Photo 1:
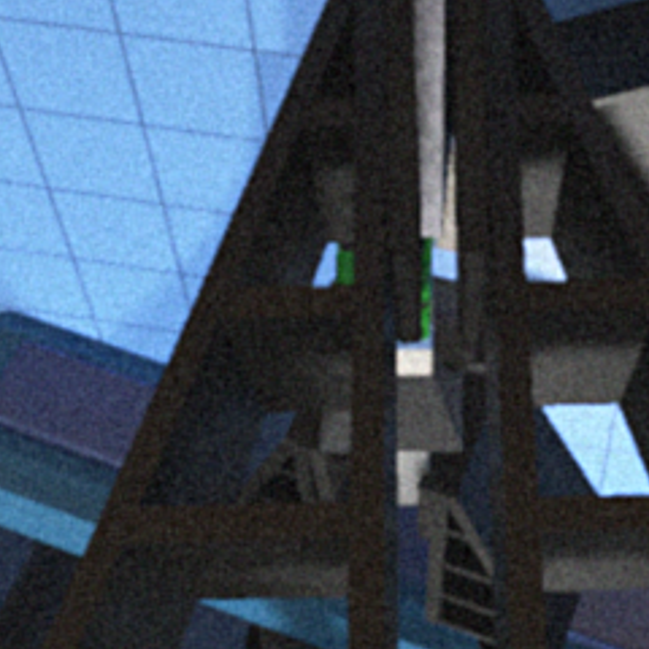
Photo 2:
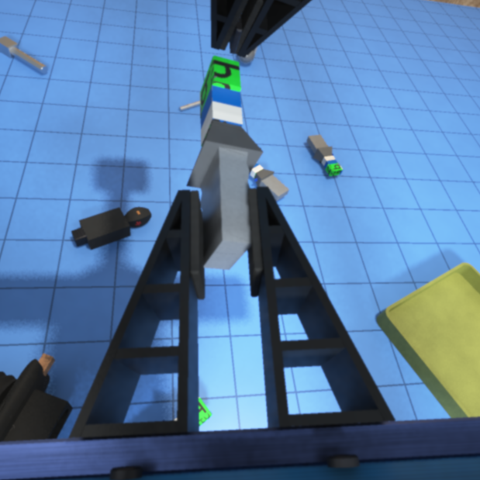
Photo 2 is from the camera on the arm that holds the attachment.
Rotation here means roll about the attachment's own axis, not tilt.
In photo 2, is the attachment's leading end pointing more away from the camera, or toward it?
Away
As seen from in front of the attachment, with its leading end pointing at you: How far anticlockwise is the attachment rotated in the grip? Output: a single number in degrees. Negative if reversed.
19.6
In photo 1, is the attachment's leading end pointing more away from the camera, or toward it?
Toward
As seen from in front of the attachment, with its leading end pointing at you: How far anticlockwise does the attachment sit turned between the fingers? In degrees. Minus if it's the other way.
19.6
